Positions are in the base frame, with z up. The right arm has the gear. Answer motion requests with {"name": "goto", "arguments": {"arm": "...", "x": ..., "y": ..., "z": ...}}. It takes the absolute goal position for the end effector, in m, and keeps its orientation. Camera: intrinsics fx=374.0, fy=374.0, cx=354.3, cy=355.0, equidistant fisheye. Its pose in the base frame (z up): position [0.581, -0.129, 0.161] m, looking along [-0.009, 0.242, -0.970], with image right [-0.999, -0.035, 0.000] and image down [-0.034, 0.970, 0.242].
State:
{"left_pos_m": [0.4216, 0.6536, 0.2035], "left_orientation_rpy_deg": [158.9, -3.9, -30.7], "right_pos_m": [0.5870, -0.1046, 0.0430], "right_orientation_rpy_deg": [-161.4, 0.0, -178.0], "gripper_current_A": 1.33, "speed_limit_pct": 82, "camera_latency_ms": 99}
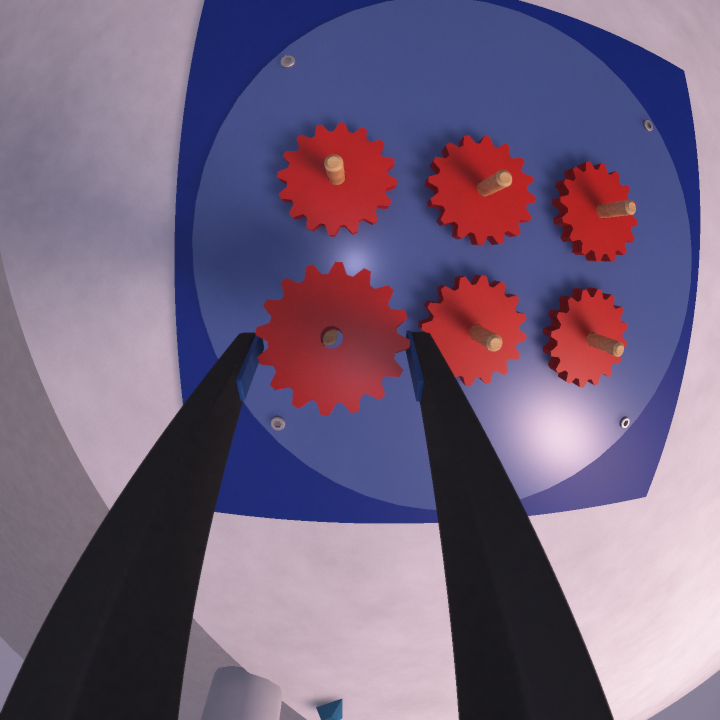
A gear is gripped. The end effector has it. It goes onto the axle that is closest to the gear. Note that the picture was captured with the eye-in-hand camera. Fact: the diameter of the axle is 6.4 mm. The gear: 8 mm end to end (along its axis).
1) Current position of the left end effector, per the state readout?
[0.4216, 0.6536, 0.2035]
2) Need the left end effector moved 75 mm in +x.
{"name": "goto", "arguments": {"arm": "left", "x": 0.4966, "y": 0.6536, "z": 0.2035}}
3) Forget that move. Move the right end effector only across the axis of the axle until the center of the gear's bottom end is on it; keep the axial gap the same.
{"name": "goto", "arguments": {"arm": "right", "x": 0.5893, "y": -0.1041, "z": 0.0430}}
